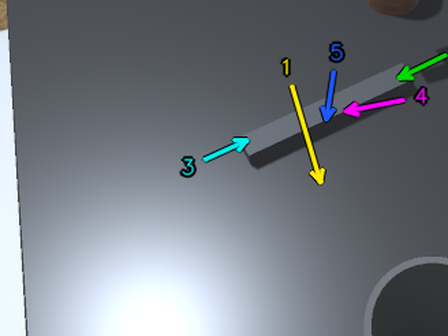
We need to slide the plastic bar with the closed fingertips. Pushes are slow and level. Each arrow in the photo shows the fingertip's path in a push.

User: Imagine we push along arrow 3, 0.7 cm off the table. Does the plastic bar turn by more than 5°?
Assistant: No.
